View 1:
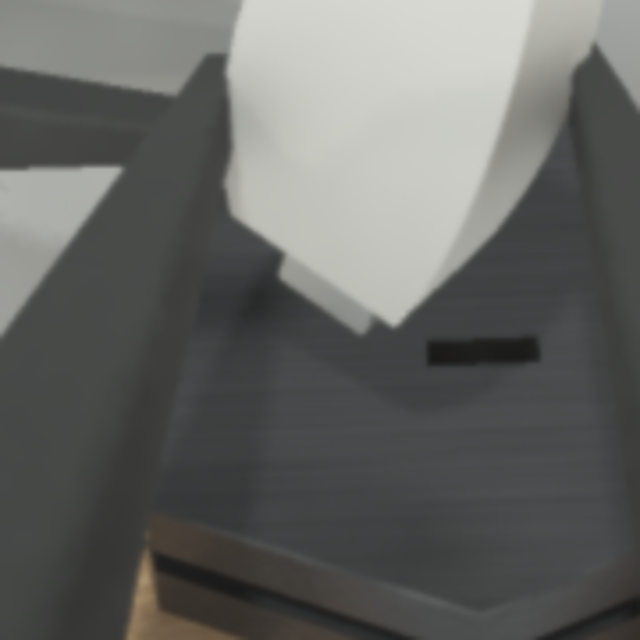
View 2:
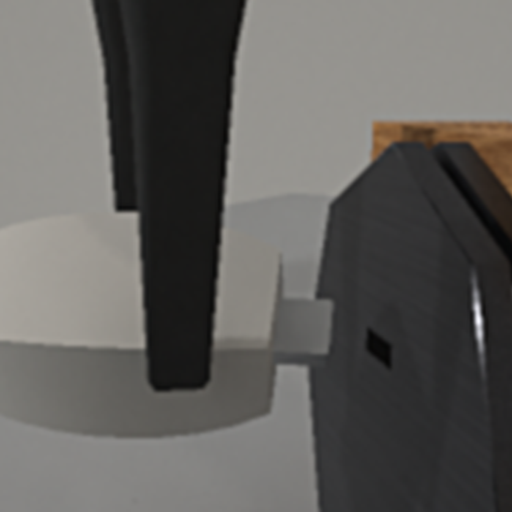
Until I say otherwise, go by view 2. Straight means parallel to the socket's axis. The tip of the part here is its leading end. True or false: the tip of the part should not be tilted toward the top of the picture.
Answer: False
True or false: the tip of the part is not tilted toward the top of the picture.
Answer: True
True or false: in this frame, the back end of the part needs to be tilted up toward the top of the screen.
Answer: False
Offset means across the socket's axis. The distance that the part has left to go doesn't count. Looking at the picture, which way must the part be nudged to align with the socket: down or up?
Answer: Down
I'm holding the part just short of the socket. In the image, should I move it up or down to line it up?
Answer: down
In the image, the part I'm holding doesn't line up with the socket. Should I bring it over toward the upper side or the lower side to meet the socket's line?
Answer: lower
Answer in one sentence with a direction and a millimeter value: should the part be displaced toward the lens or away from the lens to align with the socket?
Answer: It should be displaced 21.5 mm away from the lens.
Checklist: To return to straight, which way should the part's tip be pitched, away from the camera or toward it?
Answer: The tip should be pitched 18° away from the camera.
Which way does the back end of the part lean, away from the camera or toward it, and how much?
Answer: Away from the camera, 18 degrees.
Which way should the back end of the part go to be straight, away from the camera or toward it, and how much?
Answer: Toward the camera, 18 degrees.
